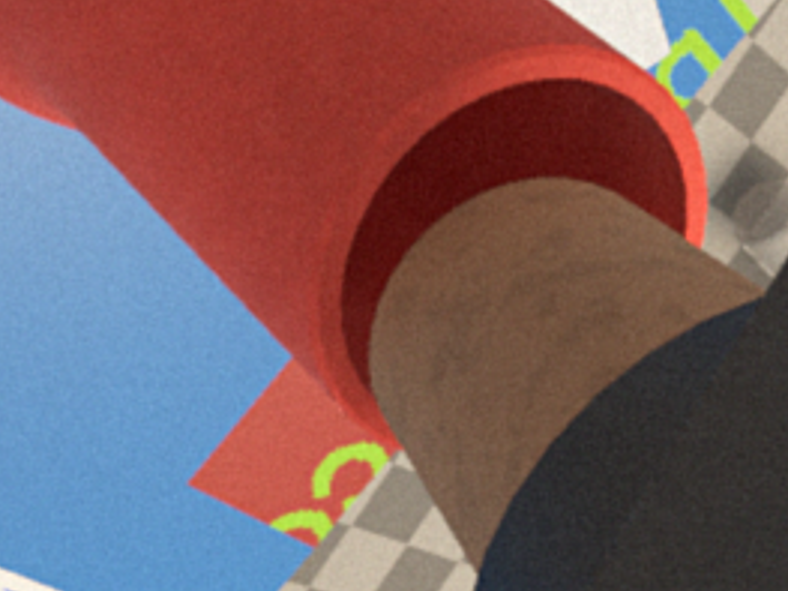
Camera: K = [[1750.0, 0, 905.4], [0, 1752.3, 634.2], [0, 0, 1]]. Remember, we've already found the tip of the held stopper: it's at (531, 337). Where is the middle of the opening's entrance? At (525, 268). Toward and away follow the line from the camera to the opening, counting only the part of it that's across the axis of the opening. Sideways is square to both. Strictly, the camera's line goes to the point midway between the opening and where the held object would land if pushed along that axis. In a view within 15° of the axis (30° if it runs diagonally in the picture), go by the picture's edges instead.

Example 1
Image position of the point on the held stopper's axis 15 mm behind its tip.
(655, 466)
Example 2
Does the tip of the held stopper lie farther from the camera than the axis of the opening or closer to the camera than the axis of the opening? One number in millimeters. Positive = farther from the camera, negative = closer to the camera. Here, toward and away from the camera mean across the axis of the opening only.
+1
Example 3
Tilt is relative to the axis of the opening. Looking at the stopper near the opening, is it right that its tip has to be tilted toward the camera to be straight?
Yes
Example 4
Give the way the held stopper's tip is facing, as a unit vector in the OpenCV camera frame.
[-0.56, -0.55, 0.62]
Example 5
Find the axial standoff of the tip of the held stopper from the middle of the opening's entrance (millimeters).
3 mm
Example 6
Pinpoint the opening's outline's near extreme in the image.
(403, 154)
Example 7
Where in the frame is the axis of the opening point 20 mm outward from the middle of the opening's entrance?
(733, 453)
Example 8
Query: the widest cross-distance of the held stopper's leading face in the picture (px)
332 px
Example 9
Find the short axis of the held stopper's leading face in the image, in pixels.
275 px
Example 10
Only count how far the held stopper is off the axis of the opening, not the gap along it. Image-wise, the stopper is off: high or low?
Low
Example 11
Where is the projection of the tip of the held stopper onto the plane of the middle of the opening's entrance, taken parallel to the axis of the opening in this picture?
(507, 315)
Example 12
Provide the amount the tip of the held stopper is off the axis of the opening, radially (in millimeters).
3 mm
